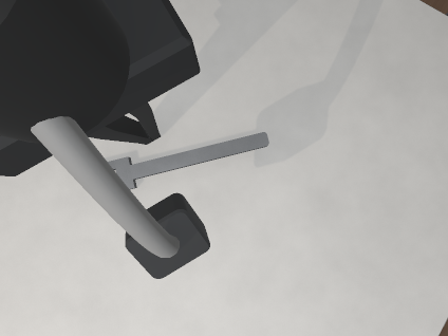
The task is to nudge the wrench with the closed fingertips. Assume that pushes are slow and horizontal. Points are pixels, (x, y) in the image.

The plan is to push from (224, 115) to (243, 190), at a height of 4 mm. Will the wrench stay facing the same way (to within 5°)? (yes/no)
no
